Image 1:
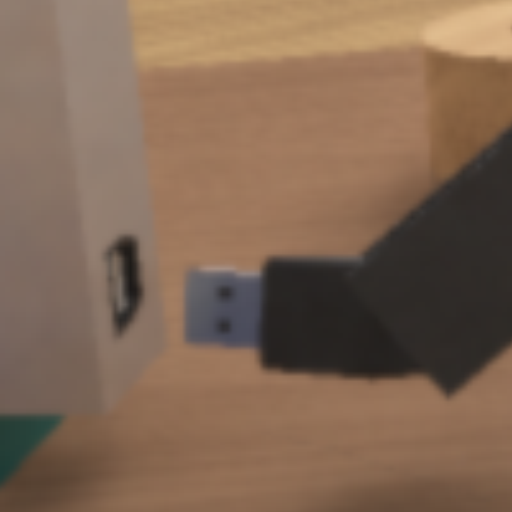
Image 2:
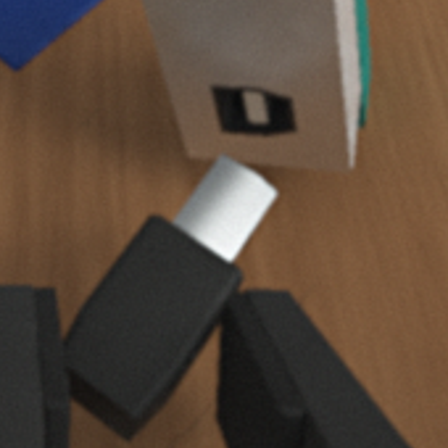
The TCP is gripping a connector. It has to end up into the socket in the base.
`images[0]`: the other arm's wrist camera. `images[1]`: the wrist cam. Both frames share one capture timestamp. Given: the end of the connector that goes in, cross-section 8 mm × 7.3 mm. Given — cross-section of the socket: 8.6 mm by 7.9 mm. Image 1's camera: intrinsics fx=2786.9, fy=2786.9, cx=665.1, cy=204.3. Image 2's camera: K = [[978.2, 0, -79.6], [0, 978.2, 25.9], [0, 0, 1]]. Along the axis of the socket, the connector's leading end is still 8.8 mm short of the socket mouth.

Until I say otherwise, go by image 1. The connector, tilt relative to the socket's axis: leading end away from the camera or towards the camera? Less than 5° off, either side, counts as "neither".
away

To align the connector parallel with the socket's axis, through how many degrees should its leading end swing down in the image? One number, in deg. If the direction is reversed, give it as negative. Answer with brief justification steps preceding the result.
Leading end at x=204, y=305
20 mm back along its center line: x=353, y=316
If it were straight, that would be at x=383, y=306
The difference has a component of 9.9 px down in the image
At about 9.42 px/mm, that's 9.9 / 9.42 = 1.1 mm
Its rear end leans asin(1.1 / 20) = 3° that way, so its leading end points up in the image
Final answer: 3

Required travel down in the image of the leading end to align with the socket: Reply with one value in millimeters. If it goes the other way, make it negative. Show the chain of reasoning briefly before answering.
Leading end at x=204, y=305, socket at x=125, y=281
Gap along the axis ≈ 8.8 mm
Pushed straight in, it lands at x=127, y=304
Its miss has a component of 23.4 px down in the image
Scale that way ≈ 9.18 px/mm
Offset = 23.4 / 9.18 = 2.5 mm
Final answer: -2.5

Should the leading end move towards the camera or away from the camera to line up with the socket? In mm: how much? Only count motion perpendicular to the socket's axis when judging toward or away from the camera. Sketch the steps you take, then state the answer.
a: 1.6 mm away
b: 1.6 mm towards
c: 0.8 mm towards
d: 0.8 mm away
Image 1: leading end at x=204, y=305, socket at x=125, y=281
Image 2: leading end at x=245, y=184, socket at x=254, y=112
Let g be the gap along the axis, d the offset away from image 1's camera, and s the offset downward in image 1
s ≈ 2.5 mm
In image 1 it looks 8.5 mm out along the axis: 0.94 g + 0.35 d = 8.5
In image 2 it looks 0.4 mm across the axis (right is positive): 0.99 d - 0.14 s = 0.4
Solving: g = 8.8 mm, d = 0.8 mm
Final answer: c

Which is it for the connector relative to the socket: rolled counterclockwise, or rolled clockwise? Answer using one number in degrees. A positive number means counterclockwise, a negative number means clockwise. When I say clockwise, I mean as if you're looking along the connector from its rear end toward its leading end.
-18

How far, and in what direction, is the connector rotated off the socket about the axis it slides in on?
18 degrees clockwise
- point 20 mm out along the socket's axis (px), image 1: x=302, y=282
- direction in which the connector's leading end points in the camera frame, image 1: [-0.86, -0.04, 0.50]
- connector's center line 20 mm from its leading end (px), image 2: x=154, y=313
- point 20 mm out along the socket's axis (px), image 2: x=228, y=257
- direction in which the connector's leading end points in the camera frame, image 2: [0.64, -0.65, 0.40]
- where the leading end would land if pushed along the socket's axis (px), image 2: x=255, y=124
